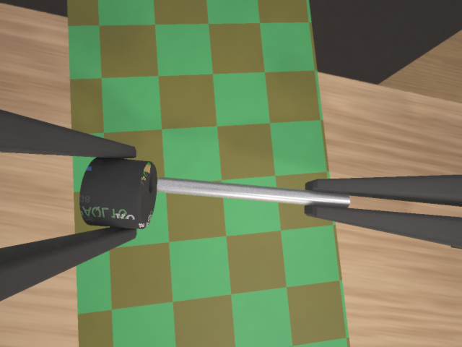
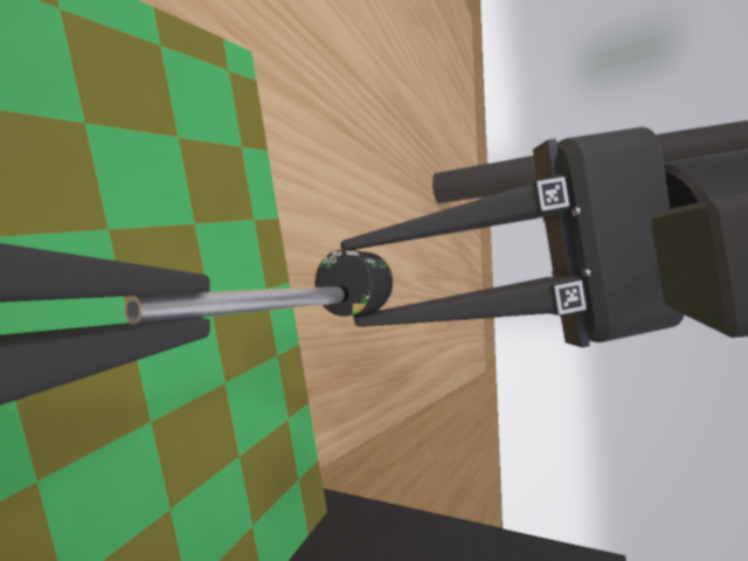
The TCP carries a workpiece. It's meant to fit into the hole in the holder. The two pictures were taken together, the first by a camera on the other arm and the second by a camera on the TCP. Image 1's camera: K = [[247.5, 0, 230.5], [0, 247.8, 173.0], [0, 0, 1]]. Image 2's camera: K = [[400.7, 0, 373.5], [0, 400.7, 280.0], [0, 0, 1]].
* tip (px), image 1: (158, 184)
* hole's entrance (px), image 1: (151, 183)
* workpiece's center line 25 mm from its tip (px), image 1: (206, 188)
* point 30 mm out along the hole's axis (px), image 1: (208, 188)
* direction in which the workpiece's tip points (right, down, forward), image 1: [-0.99, -0.09, -0.08]
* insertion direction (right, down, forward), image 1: [-0.99, -0.09, -0.08]
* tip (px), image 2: (336, 294)
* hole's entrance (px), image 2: (340, 294)
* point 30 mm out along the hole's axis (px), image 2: (304, 297)
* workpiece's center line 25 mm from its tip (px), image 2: (306, 297)
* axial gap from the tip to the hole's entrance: 3.7 mm
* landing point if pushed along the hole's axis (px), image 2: (340, 294)
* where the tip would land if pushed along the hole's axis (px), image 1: (151, 183)

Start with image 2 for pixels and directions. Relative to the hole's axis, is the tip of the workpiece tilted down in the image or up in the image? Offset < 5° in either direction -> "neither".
neither
